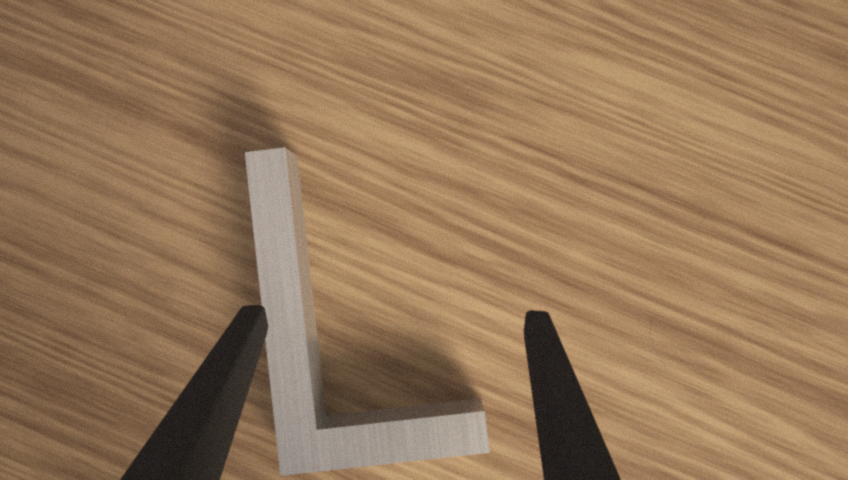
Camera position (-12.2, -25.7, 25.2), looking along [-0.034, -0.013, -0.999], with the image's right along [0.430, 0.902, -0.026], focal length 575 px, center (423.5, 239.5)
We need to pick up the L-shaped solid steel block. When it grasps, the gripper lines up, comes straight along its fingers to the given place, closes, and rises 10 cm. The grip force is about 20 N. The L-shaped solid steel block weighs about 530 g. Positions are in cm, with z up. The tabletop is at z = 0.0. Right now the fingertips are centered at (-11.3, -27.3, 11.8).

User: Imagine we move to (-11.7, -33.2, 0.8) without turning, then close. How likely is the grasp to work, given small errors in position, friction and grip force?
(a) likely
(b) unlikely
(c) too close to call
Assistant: a
